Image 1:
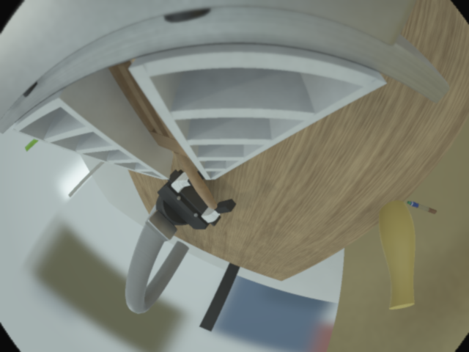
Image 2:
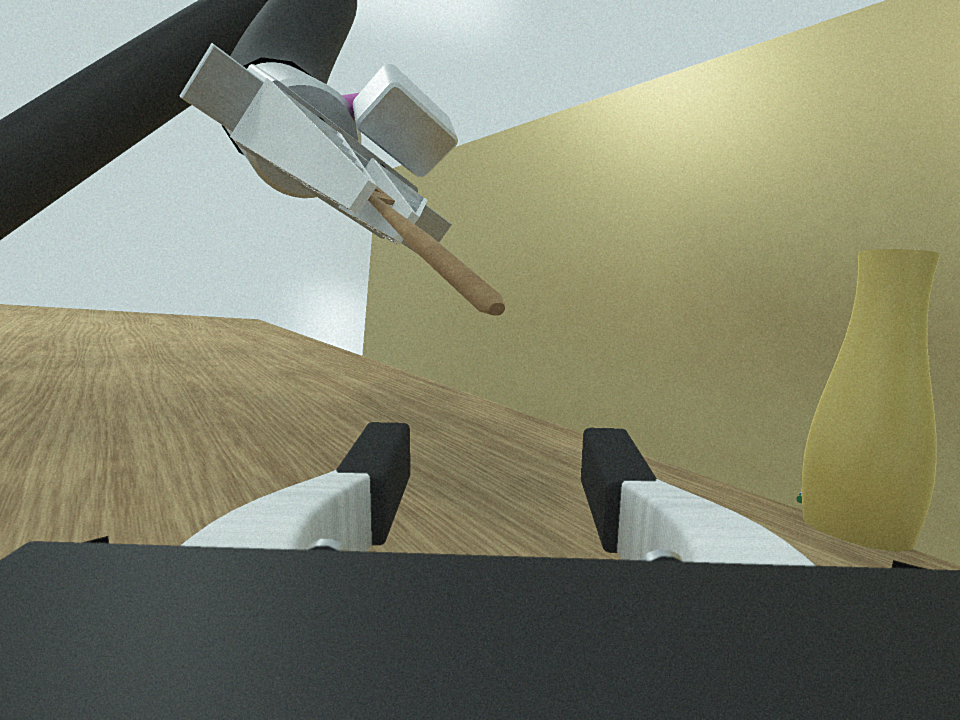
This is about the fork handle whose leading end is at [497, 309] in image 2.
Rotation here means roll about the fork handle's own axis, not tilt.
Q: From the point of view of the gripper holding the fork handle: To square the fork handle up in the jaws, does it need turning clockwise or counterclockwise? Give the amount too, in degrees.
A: 22.6° counterclockwise

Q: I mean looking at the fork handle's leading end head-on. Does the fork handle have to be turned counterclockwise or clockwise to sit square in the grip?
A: Clockwise

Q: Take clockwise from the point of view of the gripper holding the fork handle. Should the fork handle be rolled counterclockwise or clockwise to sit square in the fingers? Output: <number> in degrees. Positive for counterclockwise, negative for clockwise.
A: 22.6
